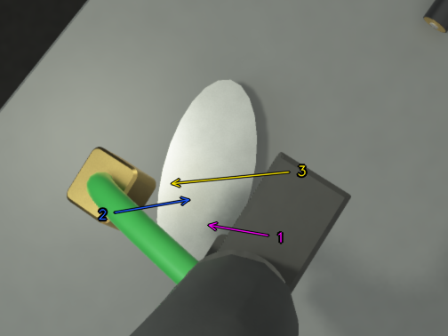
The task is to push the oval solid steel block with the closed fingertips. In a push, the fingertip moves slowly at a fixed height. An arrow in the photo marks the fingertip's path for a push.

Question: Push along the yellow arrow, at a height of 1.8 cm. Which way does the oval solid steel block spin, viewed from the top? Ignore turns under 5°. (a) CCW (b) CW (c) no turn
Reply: c
